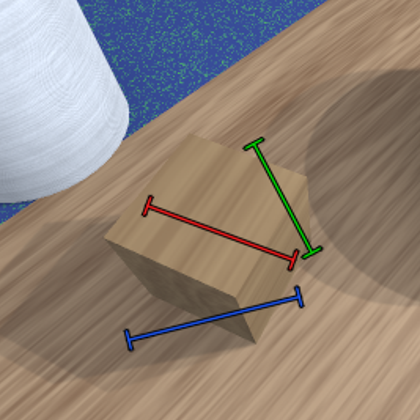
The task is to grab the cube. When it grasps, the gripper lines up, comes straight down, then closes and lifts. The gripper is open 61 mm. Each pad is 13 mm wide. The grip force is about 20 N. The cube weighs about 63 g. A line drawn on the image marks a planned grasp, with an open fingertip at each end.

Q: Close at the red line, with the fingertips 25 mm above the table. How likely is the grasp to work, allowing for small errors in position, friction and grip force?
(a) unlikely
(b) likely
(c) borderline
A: b
